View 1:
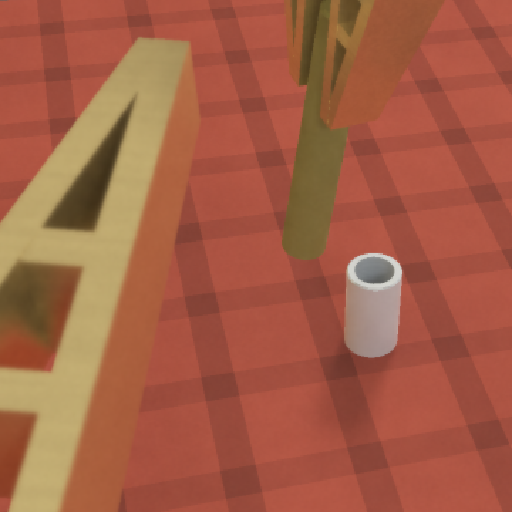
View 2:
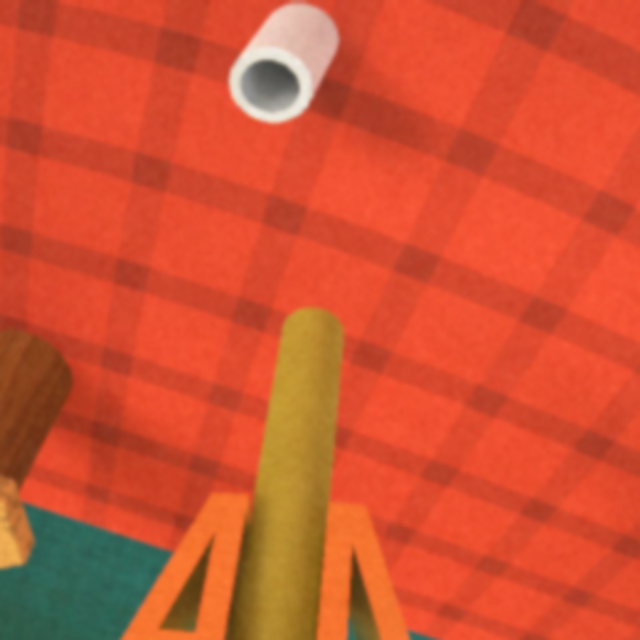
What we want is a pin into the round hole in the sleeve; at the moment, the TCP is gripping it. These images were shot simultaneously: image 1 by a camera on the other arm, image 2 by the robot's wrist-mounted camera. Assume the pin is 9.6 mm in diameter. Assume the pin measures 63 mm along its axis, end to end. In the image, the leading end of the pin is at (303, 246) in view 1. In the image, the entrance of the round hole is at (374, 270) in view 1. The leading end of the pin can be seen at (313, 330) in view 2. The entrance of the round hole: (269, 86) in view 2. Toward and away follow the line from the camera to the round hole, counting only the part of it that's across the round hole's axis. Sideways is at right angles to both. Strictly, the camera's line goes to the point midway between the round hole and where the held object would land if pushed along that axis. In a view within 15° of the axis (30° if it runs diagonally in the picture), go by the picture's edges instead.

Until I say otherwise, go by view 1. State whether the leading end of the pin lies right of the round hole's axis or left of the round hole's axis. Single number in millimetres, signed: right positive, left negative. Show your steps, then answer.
Tip at (303, 246), round hole at (374, 270)
Gap along the axis ≈ 29.1 mm
Pushed straight in, it lands at (302, 341)
Its miss has a component of 69.5 px left
Scale that way ≈ 4.18 px/mm
Offset = 69.5 / 4.18 = 16.6 mm
=> -16.6
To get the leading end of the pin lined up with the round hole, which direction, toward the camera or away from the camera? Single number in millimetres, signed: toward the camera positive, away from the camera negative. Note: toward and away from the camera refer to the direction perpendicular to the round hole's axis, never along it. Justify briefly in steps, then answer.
View 1: tip at (303, 246), round hole at (374, 270)
View 2: tip at (313, 330), round hole at (269, 86)
Let g be the gap along the axis, d the offset away from view 1's camera, and s the offset to the right in view 1
s ≈ -16.7 mm
In view 1 it looks 4.4 mm out along the axis: 0.75 g + 0.67 d + 0.02 s = 4.4
In view 2 it looks 24.8 mm across the axis (right is positive): -1.0 d + 0.04 s = 24.8
Solving: g = 29.1 mm, d = -25.5 mm
=> -25.5
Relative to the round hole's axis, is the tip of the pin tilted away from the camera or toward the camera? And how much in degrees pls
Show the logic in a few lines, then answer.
If it were straight, the pin would be seen about 49° from end-on
It's seen about 45° from end-on
Its rear end leans 49 - 45 = 4° toward the camera, so its tip points away from the camera
=> away, 4°
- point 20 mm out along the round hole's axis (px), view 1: (378, 207)
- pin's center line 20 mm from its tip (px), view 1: (315, 178)
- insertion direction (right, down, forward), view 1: [-0.07, 0.79, 0.61]
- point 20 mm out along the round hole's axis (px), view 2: (237, 140)
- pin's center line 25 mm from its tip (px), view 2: (299, 438)
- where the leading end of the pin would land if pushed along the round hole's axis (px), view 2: (345, 230)
